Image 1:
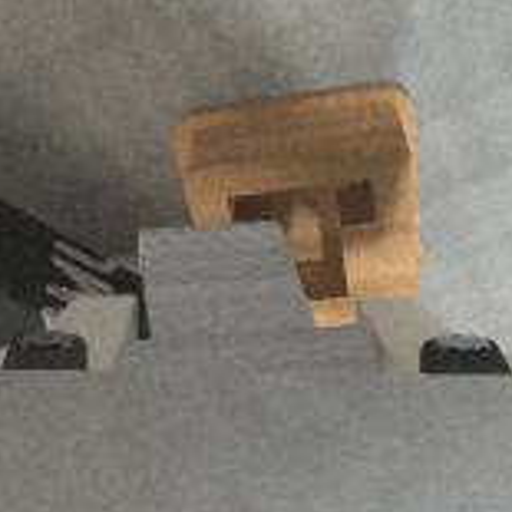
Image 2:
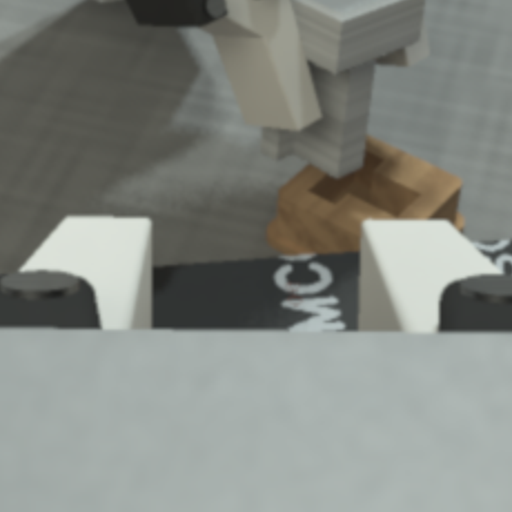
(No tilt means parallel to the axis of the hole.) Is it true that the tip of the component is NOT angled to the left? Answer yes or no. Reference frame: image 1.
no
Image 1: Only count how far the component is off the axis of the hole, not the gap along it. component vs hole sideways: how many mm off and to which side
13.6 mm, left
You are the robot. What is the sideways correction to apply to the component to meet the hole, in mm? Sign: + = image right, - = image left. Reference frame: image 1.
+13.6 mm
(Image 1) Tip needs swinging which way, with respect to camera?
Toward the camera.
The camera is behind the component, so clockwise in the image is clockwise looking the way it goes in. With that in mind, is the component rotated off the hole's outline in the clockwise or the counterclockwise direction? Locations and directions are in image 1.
It's rotated off in the clockwise direction.
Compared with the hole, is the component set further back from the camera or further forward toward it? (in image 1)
Further forward
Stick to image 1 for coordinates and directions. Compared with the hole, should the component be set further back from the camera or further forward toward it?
Further back
